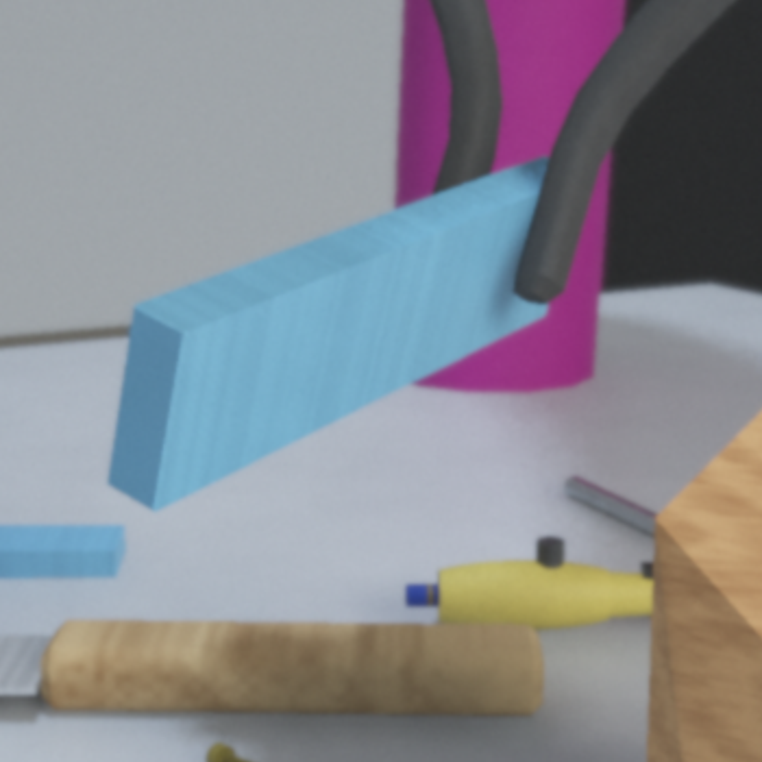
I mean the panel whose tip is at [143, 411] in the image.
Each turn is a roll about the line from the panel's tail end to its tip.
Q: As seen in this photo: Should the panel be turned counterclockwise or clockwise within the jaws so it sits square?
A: counterclockwise

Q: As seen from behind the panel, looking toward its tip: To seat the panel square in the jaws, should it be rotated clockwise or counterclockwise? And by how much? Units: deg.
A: clockwise, 18°

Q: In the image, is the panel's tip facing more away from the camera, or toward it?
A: toward

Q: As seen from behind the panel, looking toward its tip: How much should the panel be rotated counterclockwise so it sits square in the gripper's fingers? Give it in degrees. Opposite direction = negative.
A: -18

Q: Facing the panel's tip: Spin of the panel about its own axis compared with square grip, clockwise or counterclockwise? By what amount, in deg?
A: clockwise, 18°
